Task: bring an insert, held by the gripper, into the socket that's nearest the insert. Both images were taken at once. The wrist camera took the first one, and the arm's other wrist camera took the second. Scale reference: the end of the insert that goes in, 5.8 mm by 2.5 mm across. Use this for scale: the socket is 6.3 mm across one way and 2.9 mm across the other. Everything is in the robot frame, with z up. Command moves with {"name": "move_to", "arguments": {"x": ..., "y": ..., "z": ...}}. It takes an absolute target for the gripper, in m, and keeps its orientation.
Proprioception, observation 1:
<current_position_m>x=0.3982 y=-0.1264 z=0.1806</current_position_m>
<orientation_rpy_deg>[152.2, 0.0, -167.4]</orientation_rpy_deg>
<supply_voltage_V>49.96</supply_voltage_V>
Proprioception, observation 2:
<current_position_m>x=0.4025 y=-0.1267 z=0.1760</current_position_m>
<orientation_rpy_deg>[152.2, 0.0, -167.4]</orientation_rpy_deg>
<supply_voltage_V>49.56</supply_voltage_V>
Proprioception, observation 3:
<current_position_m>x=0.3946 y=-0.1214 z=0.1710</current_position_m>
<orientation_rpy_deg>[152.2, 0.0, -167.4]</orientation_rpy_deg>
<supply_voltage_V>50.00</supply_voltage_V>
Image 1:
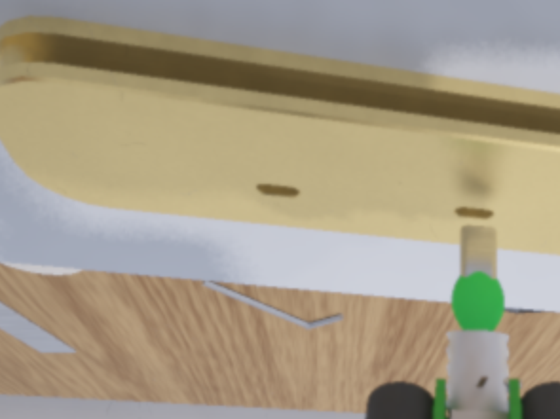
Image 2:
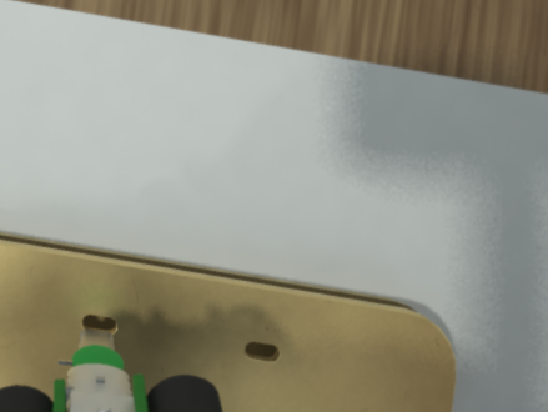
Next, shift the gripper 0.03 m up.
{"name": "move_to", "arguments": {"x": 0.3946, "y": -0.1214, "z": 0.2010}}
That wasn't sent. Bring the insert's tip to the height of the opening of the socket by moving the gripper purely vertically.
{"name": "move_to", "arguments": {"x": 0.3946, "y": -0.1214, "z": 0.1677}}
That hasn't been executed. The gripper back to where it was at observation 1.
{"name": "move_to", "arguments": {"x": 0.3982, "y": -0.1264, "z": 0.1806}}
